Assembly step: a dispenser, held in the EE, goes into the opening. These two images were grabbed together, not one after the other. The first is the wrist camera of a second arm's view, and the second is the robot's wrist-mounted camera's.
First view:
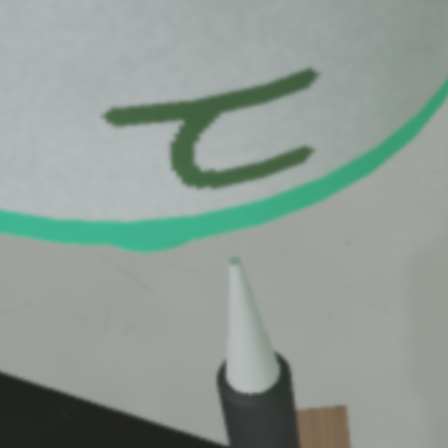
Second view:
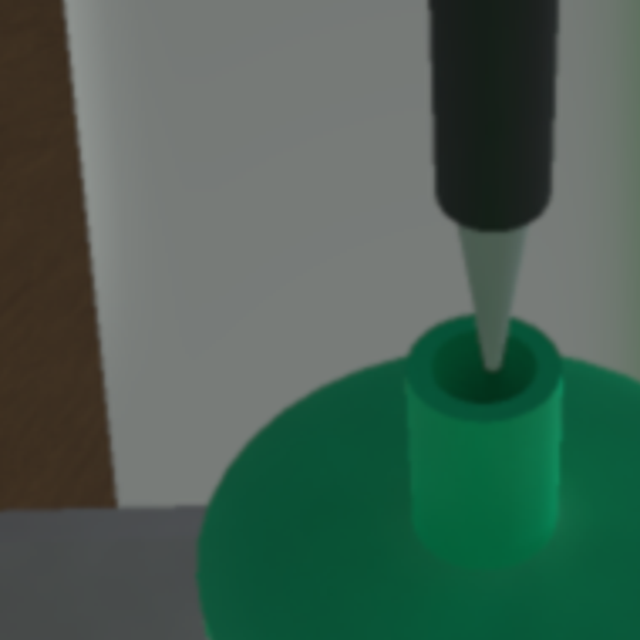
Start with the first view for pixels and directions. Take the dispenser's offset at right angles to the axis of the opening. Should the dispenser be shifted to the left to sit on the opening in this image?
Yes
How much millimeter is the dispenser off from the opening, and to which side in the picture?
9.1 mm to the right
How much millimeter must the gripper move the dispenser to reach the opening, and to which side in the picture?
9.1 mm to the left
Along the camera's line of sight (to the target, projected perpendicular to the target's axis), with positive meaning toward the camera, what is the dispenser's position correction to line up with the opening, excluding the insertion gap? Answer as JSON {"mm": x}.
{"mm": -1.2}
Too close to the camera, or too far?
Too close.
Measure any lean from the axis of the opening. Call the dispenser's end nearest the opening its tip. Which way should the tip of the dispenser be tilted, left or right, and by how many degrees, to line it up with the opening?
Right, 6 degrees
